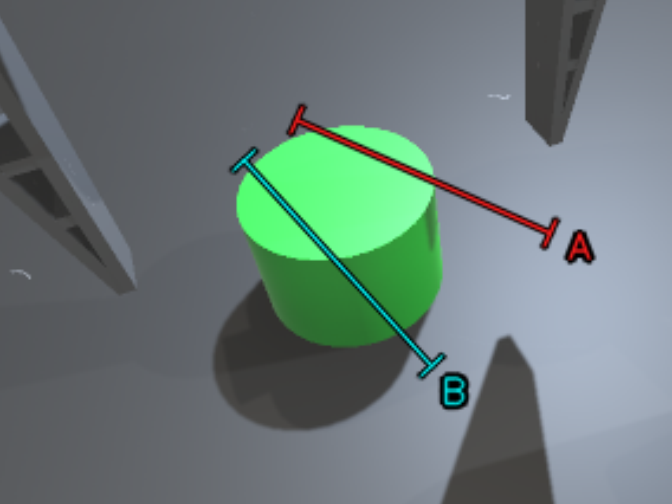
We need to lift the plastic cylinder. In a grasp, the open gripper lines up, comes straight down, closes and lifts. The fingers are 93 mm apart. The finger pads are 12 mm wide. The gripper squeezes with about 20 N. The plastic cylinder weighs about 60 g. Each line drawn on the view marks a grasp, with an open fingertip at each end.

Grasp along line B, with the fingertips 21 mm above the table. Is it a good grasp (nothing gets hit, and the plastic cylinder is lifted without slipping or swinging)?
Yes.
